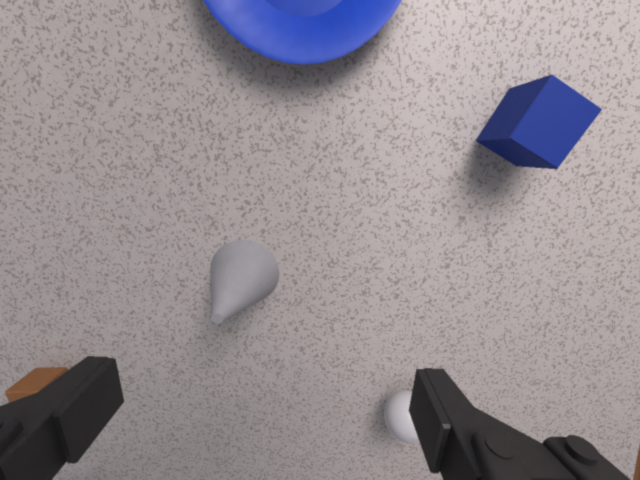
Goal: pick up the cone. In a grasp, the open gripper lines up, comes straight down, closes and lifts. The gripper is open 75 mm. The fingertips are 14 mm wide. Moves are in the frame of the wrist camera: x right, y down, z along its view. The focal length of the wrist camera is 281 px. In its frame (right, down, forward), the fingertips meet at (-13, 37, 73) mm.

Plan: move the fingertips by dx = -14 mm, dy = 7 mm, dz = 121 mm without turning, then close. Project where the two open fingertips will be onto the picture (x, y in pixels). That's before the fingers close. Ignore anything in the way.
(225, 302) and (334, 306)

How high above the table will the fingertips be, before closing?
51 mm

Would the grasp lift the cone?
No

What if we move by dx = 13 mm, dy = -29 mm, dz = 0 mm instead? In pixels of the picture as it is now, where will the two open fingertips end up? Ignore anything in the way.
(172, 267) and (461, 280)

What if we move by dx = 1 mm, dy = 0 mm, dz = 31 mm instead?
(185, 337) and (388, 345)
